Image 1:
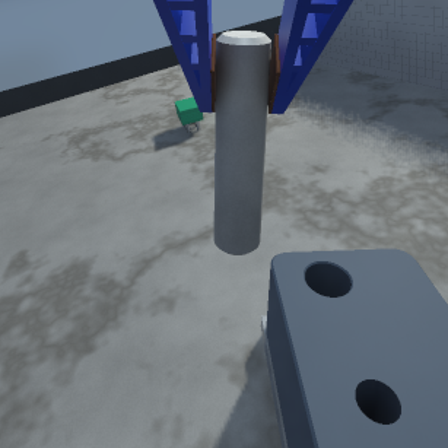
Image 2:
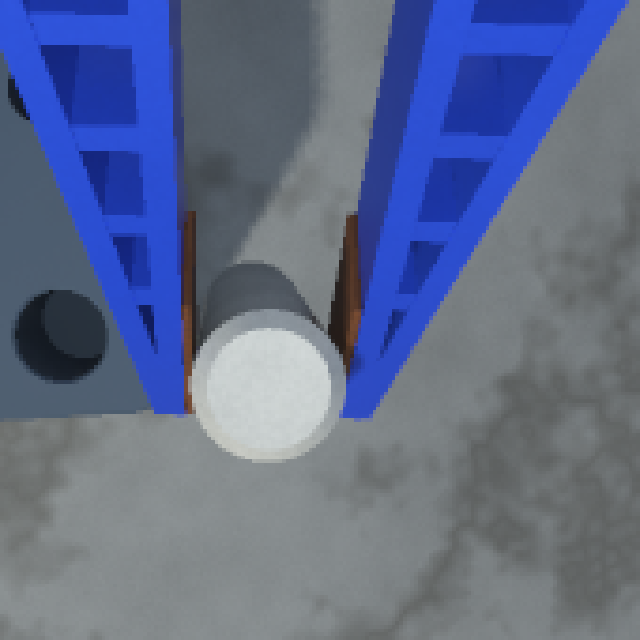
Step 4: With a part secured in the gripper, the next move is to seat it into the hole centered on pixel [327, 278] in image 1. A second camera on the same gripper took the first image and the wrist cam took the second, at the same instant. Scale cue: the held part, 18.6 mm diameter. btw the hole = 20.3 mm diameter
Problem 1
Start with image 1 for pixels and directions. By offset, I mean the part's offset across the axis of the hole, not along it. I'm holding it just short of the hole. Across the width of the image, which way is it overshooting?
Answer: To the left.

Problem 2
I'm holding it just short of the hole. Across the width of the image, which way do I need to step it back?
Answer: To the right.

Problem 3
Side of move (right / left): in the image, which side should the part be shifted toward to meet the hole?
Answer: Right

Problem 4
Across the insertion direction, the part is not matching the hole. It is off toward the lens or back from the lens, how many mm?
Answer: Toward the lens, 16.8 mm.

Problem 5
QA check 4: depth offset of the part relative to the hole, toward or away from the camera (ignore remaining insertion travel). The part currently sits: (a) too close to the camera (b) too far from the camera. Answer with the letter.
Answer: a
